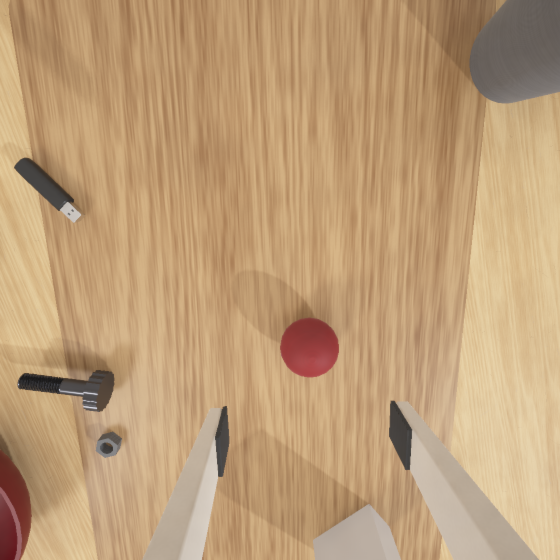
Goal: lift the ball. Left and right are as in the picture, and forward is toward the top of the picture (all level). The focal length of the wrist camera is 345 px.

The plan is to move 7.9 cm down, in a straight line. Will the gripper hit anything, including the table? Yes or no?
No
